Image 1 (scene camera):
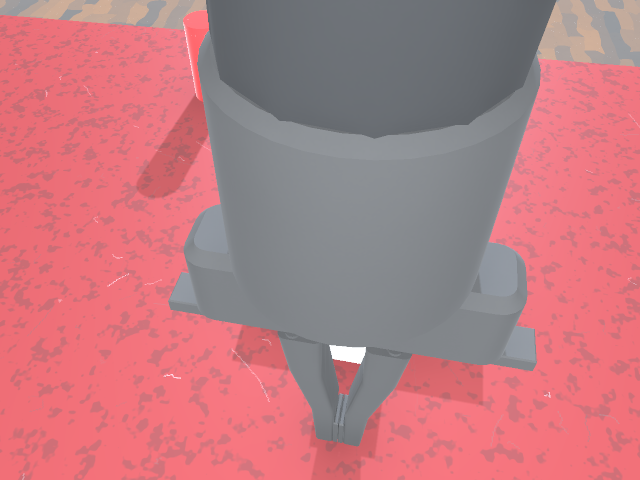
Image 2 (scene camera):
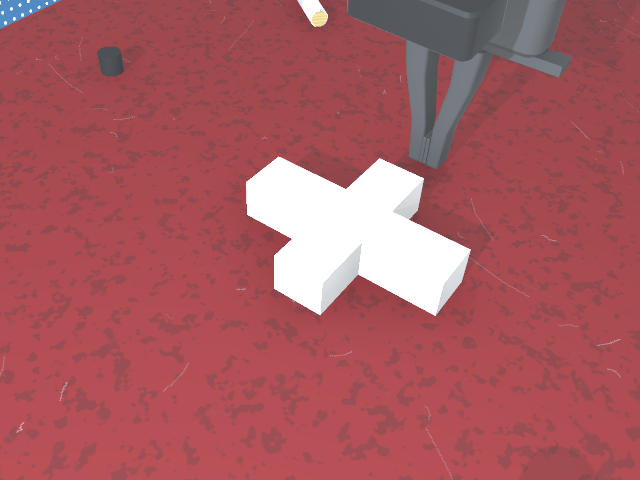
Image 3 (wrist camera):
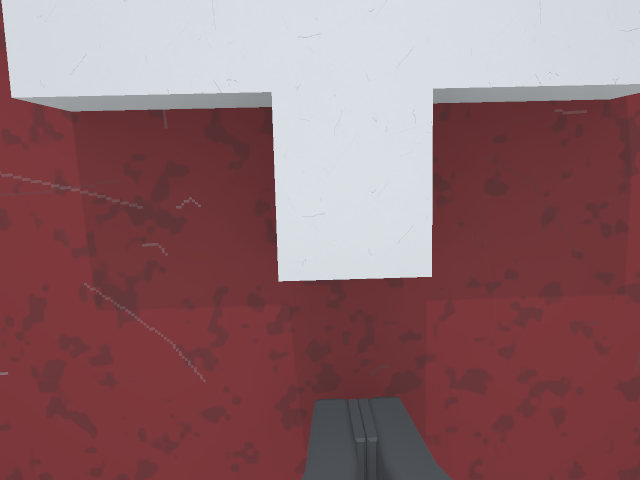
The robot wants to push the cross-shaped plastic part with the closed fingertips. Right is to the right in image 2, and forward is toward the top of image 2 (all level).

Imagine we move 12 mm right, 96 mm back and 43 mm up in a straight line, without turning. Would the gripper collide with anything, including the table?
No
